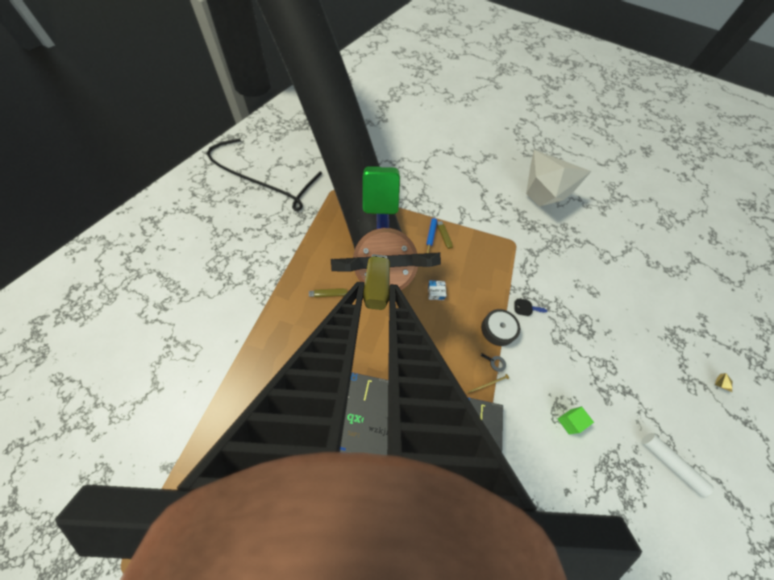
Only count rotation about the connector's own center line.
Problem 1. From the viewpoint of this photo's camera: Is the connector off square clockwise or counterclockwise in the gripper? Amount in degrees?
2° clockwise
